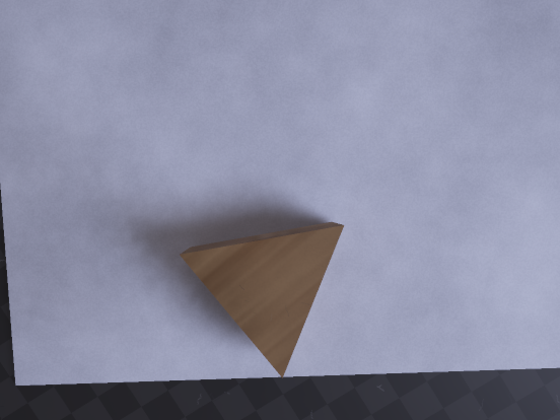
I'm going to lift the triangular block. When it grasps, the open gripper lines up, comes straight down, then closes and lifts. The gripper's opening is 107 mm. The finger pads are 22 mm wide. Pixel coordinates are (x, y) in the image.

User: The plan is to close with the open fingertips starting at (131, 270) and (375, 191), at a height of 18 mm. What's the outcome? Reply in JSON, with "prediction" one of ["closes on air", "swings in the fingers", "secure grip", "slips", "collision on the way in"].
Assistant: {"prediction": "secure grip"}
